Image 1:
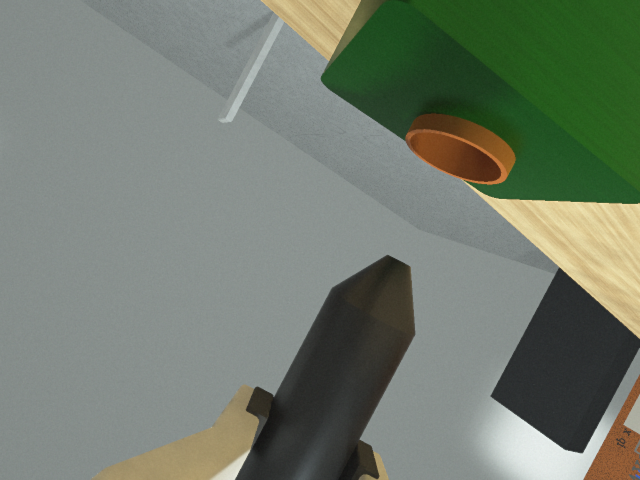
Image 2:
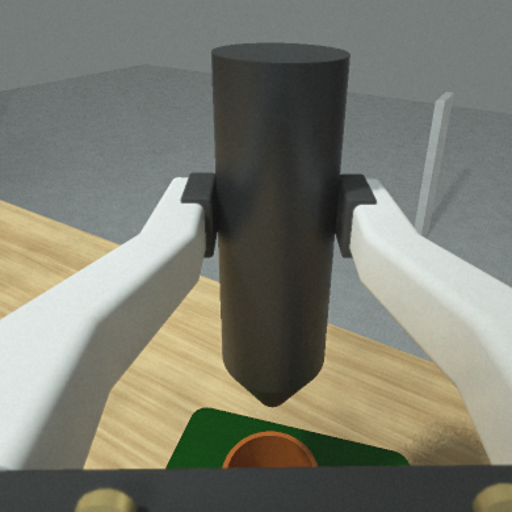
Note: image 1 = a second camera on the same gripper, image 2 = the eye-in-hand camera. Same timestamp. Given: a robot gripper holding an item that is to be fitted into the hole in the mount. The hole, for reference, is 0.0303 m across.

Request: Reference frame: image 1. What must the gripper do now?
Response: It's lined up and straight, so slide it straight in.
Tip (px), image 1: [398, 260]
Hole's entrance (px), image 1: [453, 158]
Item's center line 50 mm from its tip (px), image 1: [326, 397]
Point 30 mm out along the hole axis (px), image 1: [409, 241]
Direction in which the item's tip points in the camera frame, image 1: [0.47, -0.88, -0.01]
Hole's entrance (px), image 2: [270, 474]
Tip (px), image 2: [272, 396]
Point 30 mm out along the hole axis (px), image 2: [271, 412]
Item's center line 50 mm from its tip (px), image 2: [275, 258]
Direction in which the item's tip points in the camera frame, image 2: [-0.02, 0.91, 0.42]
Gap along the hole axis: 37.2 mm
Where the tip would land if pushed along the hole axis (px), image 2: [270, 474]
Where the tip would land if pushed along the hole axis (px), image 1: [453, 158]
